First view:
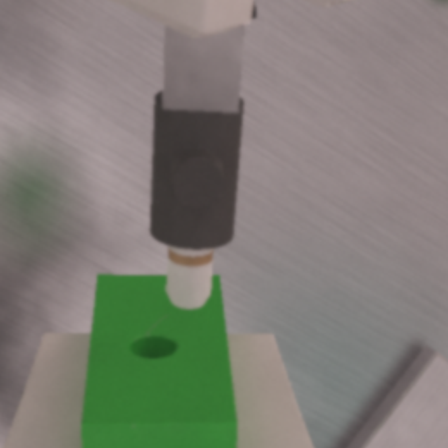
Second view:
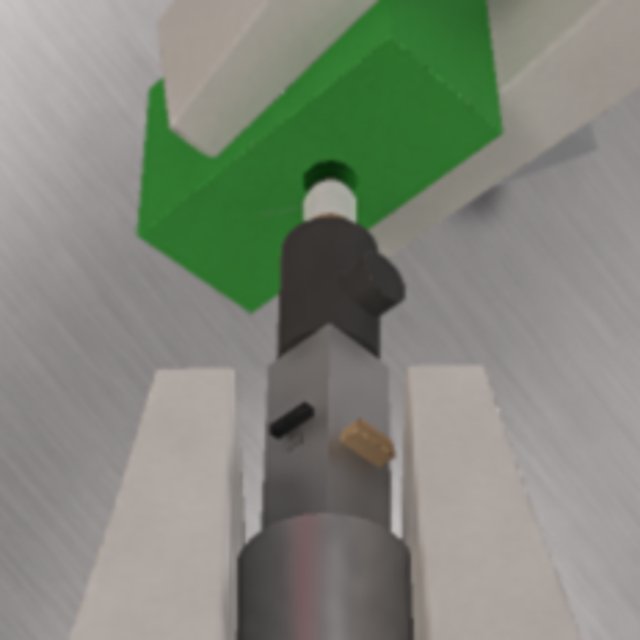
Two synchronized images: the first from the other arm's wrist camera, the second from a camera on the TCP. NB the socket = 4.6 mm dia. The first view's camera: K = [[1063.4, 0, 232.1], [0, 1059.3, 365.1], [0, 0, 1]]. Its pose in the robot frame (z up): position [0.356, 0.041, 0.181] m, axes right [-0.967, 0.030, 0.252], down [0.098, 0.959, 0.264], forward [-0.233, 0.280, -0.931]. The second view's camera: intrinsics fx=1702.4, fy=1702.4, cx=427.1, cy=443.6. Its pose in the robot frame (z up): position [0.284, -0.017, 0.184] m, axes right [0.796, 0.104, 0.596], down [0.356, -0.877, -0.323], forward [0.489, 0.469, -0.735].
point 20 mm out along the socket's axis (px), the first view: [152, 147]
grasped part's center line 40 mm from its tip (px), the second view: [325, 605]
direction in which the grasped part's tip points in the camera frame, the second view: [-0.03, -0.75, 0.66]
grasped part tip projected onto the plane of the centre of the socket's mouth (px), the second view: [329, 142]
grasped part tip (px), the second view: [330, 195]
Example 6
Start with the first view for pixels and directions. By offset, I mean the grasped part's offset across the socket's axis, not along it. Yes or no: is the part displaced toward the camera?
Yes
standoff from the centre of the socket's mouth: 6.4 mm
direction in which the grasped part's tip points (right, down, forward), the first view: [-0.07, 0.86, 0.51]
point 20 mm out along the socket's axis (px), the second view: [334, 359]
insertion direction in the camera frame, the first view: [-0.04, 0.86, 0.51]
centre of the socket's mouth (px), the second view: [330, 183]
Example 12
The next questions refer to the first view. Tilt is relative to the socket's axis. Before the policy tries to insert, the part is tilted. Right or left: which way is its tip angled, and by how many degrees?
Left, 2 degrees
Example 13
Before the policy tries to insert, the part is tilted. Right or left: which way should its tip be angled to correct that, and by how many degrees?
Right, 2 degrees
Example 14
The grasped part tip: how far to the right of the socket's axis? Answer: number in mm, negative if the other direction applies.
3.2
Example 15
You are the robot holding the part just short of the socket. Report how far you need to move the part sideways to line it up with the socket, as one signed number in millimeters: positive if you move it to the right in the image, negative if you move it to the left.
-3.2 mm
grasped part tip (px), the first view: [187, 301]
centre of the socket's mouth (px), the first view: [153, 345]
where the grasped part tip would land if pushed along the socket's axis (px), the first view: [186, 361]
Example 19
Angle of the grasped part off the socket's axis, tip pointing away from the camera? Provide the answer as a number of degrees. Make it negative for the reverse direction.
0
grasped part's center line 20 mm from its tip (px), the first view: [200, 85]
